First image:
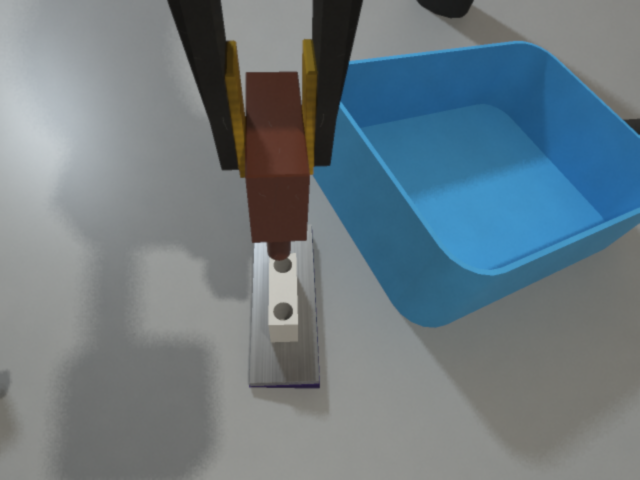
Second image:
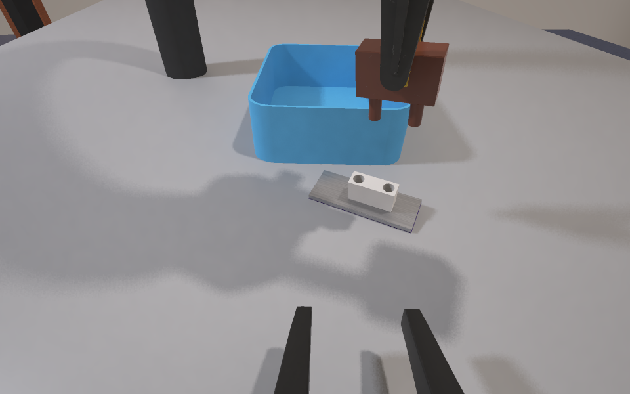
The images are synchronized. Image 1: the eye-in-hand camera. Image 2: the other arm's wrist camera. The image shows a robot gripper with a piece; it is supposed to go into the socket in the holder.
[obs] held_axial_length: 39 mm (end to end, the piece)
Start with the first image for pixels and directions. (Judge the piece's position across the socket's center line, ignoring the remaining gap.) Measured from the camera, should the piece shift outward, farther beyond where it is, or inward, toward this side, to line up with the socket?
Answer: Outward

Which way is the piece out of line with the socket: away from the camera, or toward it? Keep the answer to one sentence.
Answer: It is out of line toward the camera.

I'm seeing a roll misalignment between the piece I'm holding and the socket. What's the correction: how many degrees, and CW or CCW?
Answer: 2° CW

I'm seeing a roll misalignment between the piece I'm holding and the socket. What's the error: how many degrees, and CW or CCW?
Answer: 2° CCW

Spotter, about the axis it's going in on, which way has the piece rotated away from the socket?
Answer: Counterclockwise

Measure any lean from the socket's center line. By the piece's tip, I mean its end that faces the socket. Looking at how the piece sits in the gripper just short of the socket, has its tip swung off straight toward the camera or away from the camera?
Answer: Its tip has swung 3° toward the camera.
